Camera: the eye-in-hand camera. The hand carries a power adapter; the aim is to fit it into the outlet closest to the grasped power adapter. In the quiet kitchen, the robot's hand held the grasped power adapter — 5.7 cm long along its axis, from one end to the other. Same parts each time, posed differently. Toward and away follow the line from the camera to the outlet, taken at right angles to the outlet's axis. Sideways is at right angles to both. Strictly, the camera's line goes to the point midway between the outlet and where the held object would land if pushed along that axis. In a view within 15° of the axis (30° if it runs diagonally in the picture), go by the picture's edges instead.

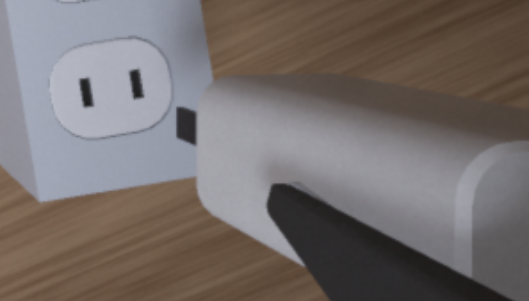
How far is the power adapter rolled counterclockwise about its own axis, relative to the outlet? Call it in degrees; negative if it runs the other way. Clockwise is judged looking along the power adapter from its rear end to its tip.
-9
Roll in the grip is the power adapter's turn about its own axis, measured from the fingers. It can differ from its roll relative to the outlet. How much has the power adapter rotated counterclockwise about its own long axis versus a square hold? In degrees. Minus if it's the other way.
0
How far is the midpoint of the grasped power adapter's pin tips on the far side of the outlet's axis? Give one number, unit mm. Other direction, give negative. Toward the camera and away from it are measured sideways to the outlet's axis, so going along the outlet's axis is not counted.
4.6
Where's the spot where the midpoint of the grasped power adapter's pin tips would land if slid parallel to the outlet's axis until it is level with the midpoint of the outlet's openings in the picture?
(129, 91)

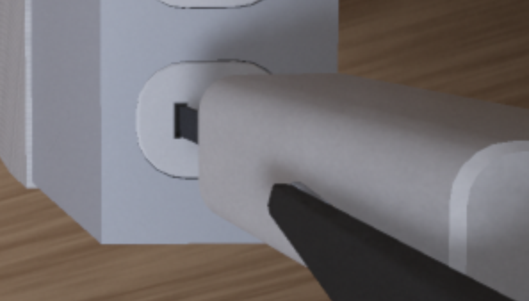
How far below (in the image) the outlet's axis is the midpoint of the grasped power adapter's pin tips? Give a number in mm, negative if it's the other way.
0.0
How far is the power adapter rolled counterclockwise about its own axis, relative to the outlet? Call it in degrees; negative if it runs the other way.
0
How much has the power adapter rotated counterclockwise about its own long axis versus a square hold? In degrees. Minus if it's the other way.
0
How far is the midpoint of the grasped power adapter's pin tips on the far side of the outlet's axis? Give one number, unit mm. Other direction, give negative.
0.0
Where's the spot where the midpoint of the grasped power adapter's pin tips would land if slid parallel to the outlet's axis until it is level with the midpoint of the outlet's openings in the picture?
(212, 119)
